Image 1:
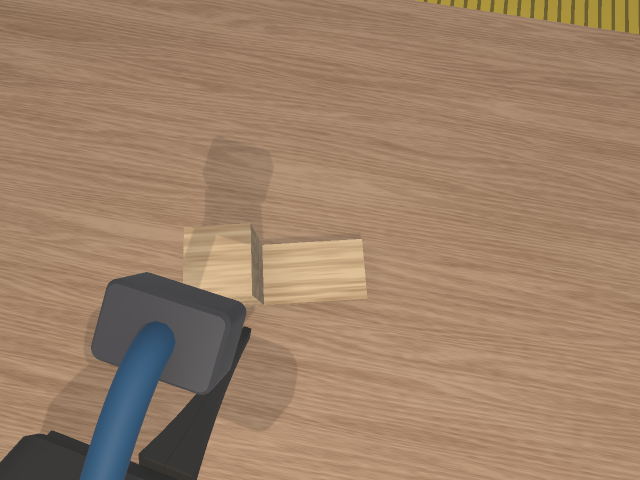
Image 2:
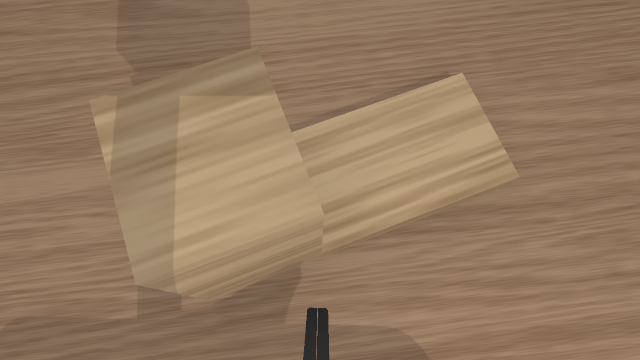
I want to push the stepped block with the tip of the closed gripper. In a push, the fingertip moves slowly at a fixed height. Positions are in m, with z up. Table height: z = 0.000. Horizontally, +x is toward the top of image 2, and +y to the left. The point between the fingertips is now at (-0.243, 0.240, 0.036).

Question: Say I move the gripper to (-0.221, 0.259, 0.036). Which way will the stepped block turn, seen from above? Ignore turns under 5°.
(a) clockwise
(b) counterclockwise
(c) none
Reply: a

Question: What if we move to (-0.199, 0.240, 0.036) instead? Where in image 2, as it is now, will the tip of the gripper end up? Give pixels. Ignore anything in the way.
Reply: (317, 180)

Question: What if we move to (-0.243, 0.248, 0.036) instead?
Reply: (293, 316)

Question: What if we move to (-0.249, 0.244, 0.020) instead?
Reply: (307, 336)
